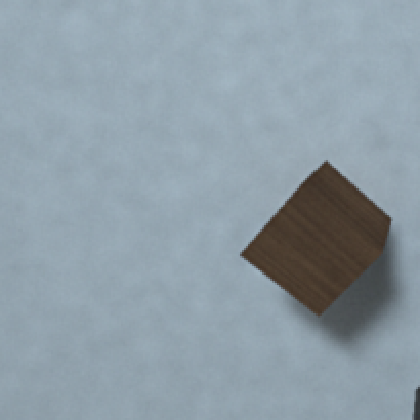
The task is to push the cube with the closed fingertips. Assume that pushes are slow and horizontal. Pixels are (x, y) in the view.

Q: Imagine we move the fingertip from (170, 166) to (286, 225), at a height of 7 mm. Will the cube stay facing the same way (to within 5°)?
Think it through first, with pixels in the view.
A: In the view, it goes mostly right.
The center of mass is at (322, 235). Projected to the push's height, it's at (326, 228).
The push's line passes below the center of mass.
Pushing right, below the center of mass, turns it counterclockwise.
Answer: No
